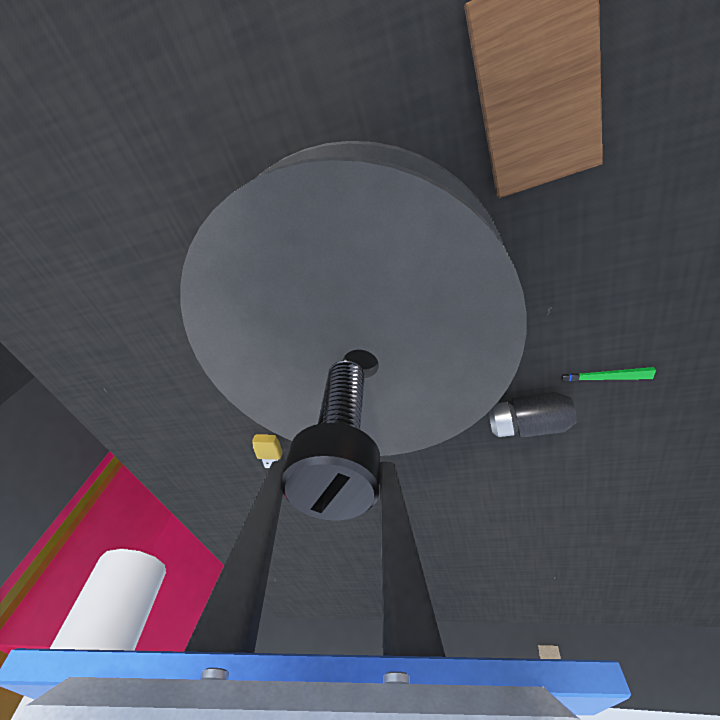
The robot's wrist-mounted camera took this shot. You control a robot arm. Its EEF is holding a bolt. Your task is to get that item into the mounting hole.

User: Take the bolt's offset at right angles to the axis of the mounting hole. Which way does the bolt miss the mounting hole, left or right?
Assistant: left

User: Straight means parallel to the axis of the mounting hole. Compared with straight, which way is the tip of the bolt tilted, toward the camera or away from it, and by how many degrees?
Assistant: Away from the camera, 3°

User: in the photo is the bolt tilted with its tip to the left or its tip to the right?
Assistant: left

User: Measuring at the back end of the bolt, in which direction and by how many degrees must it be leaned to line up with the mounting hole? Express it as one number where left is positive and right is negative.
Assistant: +3°

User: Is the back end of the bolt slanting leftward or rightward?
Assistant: It slants rightward.

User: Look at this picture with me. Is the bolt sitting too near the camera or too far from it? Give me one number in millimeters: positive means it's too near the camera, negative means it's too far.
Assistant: -1 mm
